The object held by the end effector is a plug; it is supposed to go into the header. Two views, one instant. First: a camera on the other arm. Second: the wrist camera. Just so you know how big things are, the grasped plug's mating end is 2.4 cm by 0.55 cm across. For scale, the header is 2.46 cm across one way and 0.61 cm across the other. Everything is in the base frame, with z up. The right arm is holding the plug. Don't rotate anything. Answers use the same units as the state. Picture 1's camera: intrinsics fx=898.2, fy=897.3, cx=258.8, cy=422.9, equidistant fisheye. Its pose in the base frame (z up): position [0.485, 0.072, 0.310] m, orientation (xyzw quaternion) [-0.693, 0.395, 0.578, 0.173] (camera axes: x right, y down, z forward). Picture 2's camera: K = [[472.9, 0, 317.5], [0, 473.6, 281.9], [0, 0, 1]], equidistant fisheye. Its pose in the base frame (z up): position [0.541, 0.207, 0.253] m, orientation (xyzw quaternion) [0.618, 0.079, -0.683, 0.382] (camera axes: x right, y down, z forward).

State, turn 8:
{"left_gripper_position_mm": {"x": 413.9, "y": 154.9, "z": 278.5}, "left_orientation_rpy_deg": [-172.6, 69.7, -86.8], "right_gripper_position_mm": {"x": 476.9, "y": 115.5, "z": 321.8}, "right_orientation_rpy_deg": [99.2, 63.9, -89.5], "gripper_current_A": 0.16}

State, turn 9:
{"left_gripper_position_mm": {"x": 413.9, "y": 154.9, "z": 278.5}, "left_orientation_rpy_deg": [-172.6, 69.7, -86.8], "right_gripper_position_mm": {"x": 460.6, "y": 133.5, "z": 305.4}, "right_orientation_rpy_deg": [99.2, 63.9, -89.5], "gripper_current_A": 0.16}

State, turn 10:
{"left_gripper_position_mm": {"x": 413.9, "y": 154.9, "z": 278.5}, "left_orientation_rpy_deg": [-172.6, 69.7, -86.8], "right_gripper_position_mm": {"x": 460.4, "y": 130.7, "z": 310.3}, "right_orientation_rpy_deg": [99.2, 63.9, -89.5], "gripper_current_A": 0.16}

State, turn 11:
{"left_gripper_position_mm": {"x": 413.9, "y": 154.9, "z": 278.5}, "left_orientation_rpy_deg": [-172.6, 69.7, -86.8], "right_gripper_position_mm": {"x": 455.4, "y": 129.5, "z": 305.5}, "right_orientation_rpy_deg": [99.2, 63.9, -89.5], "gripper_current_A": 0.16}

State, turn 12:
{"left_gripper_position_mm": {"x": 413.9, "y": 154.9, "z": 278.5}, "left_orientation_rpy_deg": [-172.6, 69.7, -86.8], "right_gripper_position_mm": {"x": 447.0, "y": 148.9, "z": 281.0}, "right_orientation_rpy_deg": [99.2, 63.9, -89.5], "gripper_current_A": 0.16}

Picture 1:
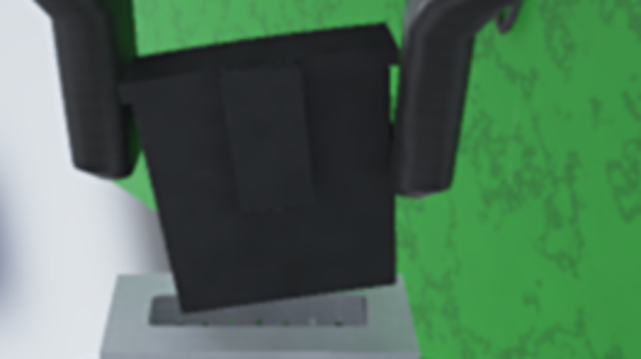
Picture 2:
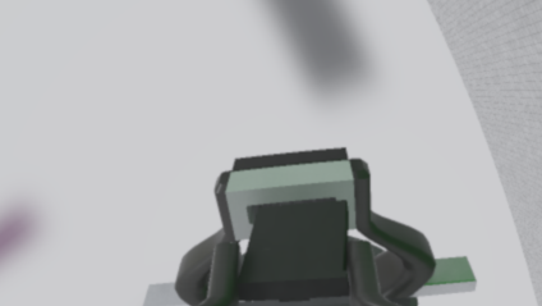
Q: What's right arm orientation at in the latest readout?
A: [99.2, 63.9, -89.5]

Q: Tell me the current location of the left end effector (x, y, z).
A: {"x": 413.9, "y": 154.9, "z": 278.5}
